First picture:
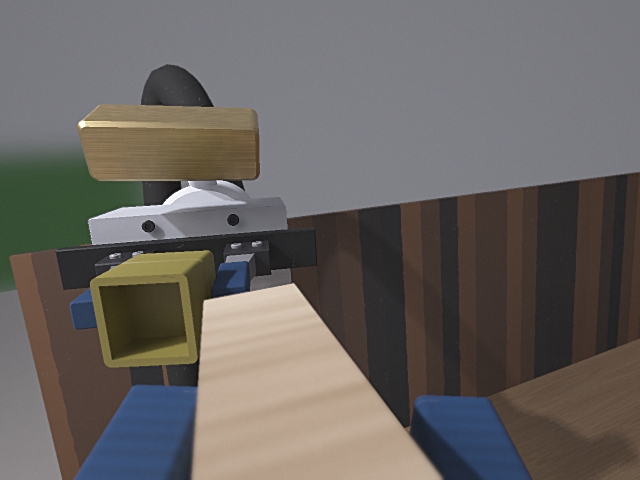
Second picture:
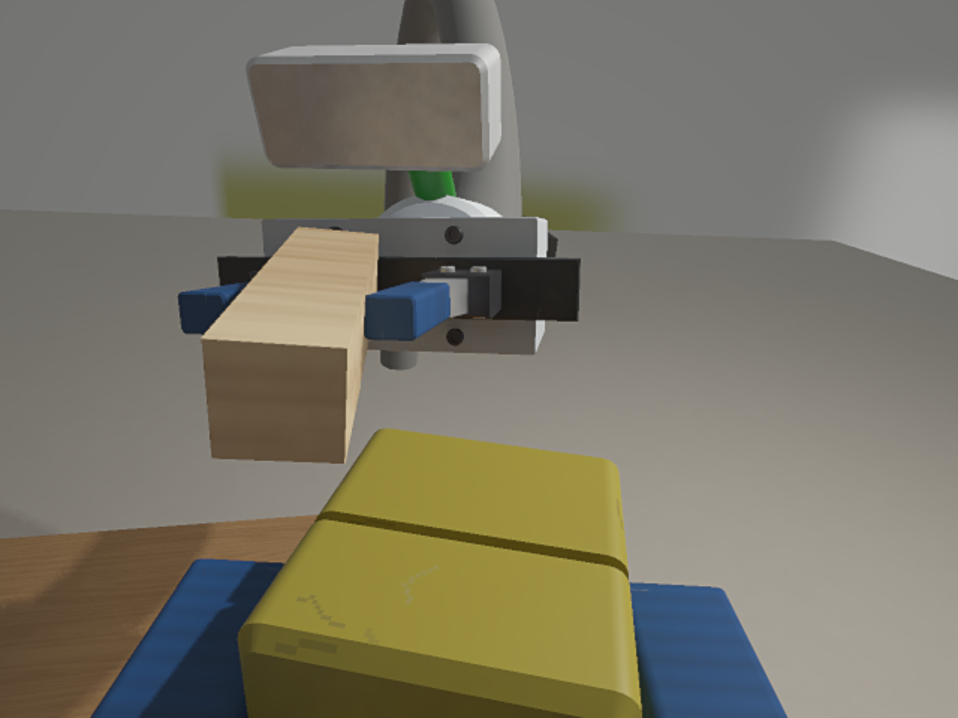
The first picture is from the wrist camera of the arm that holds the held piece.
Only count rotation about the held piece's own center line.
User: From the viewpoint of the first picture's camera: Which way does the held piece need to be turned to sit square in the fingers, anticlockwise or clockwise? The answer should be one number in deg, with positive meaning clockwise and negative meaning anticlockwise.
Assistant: 9

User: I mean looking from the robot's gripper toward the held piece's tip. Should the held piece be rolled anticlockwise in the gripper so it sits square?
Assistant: No
